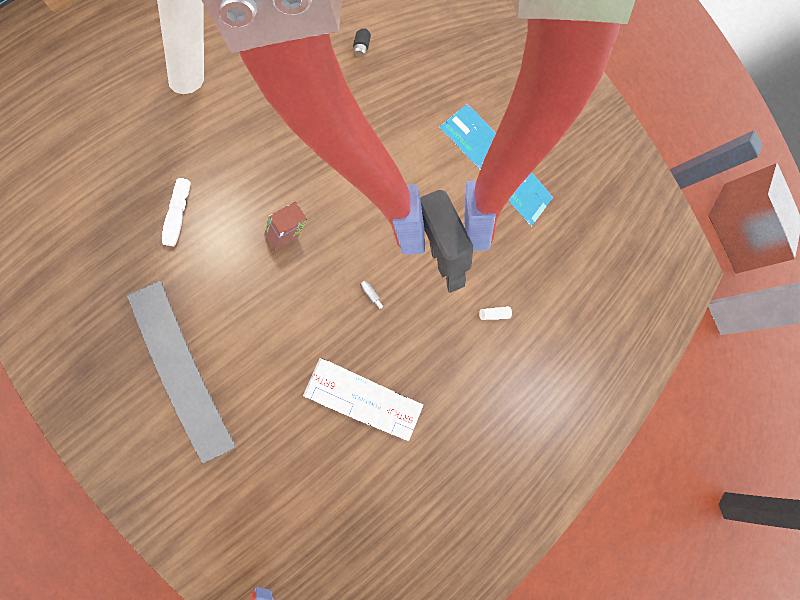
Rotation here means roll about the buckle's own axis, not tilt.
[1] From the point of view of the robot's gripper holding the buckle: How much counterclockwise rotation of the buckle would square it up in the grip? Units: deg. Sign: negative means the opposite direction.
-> -21

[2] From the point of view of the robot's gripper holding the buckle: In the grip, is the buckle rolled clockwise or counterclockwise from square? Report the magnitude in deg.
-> Counterclockwise, 21°

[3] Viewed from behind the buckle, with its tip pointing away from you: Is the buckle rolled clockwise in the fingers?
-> No
